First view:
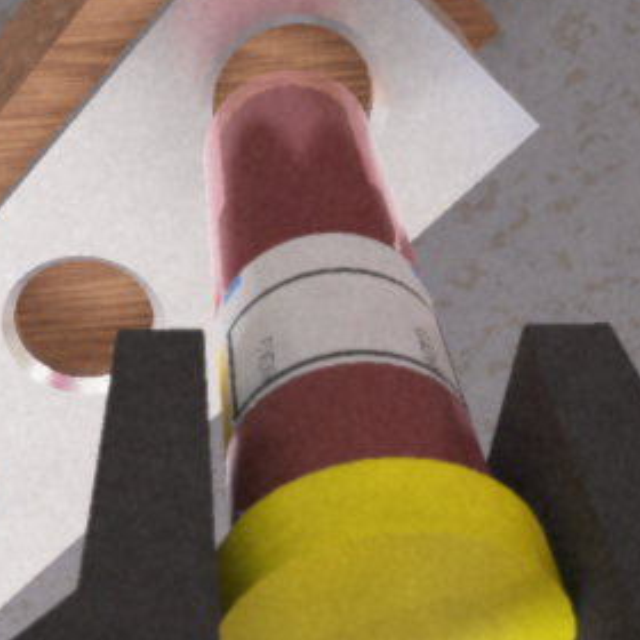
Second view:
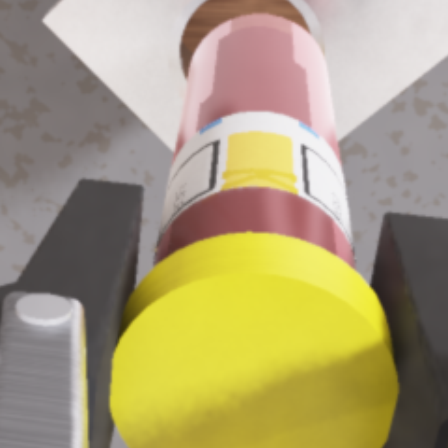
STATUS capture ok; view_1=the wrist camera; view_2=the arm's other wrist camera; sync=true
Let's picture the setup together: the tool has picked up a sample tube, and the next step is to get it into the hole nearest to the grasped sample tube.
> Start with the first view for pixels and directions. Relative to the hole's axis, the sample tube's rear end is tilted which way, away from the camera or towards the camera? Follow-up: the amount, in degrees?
0°
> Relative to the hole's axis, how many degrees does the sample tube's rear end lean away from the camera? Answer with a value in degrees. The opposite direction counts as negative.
0
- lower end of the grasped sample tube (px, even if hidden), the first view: (286, 149)
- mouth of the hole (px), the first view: (293, 110)
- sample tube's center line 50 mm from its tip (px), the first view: (328, 358)
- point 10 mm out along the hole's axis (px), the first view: (300, 139)
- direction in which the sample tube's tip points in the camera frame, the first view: [-0.01, -0.65, 0.76]
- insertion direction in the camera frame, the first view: [-0.01, -0.65, 0.76]
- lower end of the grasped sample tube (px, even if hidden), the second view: (257, 80)
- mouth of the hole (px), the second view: (245, 56)
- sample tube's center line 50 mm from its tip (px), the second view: (254, 212)
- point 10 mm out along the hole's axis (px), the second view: (244, 75)
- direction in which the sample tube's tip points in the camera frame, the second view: [0.12, -0.50, 0.86]
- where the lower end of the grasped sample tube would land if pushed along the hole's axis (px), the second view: (257, 56)
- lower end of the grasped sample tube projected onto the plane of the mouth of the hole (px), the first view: (278, 112)
